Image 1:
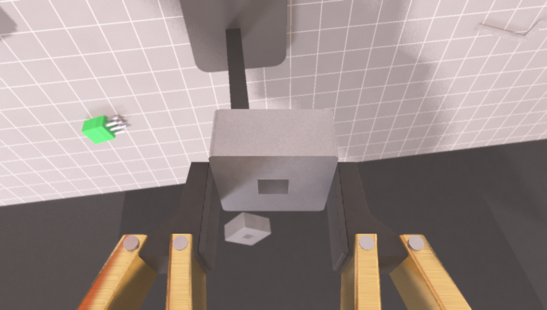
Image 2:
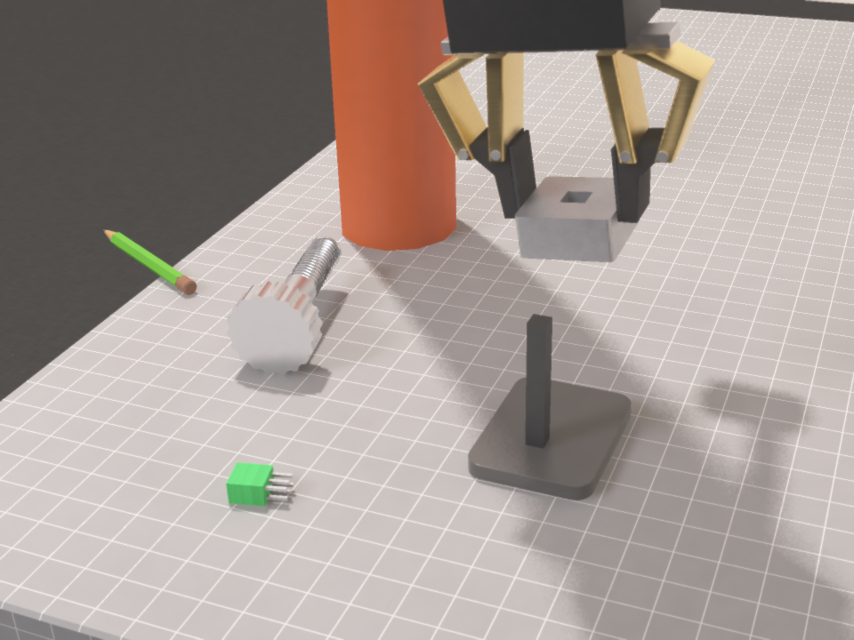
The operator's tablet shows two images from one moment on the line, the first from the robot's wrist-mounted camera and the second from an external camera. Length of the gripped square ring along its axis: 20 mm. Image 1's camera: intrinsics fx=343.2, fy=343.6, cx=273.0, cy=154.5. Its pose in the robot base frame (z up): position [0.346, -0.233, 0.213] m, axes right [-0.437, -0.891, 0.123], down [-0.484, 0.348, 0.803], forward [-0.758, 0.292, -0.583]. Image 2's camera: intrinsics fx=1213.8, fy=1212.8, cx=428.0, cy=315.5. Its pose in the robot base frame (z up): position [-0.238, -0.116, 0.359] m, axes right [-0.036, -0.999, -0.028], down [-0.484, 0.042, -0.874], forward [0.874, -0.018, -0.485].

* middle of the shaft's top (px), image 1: (240, 113)
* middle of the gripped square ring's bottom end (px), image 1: (273, 143)
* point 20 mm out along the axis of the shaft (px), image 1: (243, 145)
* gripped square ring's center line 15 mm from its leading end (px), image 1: (273, 175)
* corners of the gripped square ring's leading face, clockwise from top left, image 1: (213, 108), (333, 108), (319, 170), (227, 170)
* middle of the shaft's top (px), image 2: (539, 320)
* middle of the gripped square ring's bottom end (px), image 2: (580, 238)
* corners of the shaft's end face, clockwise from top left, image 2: (533, 313), (552, 317), (546, 326), (526, 322)
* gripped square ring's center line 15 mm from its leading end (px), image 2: (577, 207)
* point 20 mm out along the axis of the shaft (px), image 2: (540, 280)
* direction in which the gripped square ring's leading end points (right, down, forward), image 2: [0.16, 0.87, 0.47]
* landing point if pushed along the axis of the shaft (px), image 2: (578, 307)
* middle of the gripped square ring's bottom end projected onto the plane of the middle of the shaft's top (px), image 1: (264, 85)
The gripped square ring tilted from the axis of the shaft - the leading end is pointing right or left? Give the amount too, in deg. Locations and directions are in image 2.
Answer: right, 8°
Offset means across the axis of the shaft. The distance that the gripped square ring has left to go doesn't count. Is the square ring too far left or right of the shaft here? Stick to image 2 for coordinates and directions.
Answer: right
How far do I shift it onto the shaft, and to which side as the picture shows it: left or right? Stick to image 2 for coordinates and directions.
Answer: 17.1 mm to the left
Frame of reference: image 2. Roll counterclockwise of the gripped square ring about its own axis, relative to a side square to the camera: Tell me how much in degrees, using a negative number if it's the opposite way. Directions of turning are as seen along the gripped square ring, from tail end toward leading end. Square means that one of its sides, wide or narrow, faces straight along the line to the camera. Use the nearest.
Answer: -20
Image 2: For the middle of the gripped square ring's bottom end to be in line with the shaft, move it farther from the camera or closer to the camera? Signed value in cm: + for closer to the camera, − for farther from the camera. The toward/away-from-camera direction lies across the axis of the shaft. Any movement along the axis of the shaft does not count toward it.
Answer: 1.30
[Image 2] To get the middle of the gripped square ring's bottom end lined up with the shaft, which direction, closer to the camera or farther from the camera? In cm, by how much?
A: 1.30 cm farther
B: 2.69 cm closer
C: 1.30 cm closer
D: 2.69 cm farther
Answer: C
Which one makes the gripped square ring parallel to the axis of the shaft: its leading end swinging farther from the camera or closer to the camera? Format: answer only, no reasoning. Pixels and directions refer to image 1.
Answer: farther
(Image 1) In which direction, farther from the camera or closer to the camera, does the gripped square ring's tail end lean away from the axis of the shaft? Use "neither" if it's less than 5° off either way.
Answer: neither
